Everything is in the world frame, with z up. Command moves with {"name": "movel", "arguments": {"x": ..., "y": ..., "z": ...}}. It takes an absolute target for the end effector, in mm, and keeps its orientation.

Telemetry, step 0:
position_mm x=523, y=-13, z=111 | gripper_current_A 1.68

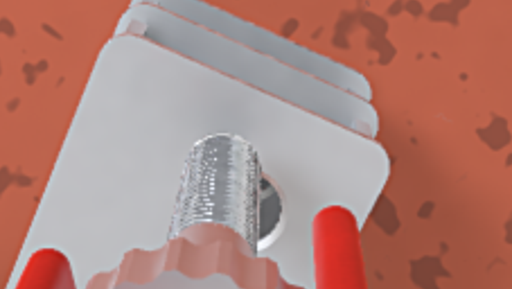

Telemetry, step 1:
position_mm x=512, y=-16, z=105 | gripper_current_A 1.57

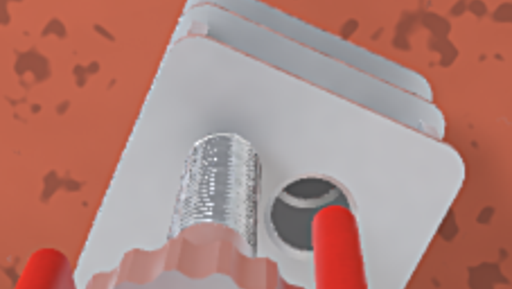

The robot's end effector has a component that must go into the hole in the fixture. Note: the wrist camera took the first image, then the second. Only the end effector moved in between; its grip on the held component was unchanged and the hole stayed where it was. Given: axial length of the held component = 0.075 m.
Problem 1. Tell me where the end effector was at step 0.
x=523, y=-13, z=111

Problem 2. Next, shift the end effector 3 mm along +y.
{"name": "movel", "arguments": {"x": 512, "y": -13, "z": 105}}

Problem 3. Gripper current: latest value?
1.57 A
